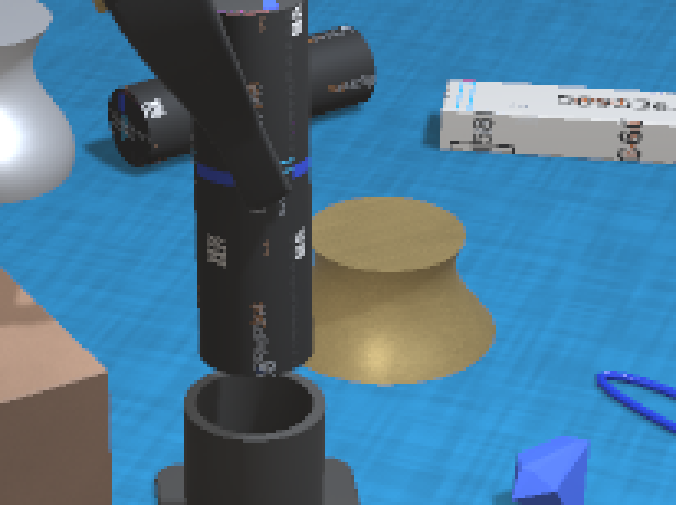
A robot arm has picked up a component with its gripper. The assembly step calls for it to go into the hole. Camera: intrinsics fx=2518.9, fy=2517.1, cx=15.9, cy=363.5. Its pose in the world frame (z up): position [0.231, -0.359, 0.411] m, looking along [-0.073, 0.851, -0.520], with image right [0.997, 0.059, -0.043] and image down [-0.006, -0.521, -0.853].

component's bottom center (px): (256, 351)
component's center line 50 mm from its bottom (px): (251, 172)
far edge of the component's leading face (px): (256, 326)
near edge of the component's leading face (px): (255, 376)
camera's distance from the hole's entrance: 67.2 cm
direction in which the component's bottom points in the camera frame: [0.06, 0.90, 0.44]
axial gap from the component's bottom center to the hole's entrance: 19 mm
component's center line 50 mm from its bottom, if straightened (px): (257, 179)
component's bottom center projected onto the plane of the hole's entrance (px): (255, 413)
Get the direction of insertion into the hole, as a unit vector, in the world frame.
[0.00, 0.00, -1.00]
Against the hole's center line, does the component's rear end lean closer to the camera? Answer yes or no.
no
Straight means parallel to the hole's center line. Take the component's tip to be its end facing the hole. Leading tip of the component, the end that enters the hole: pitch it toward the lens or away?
Away
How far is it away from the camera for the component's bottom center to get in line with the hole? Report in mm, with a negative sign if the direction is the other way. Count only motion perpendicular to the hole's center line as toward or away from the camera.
5
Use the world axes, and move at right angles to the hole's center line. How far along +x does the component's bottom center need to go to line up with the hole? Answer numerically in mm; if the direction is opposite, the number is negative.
0
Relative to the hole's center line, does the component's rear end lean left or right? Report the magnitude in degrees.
left, 1.6 deg
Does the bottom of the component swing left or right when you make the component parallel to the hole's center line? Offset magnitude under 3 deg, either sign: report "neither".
neither
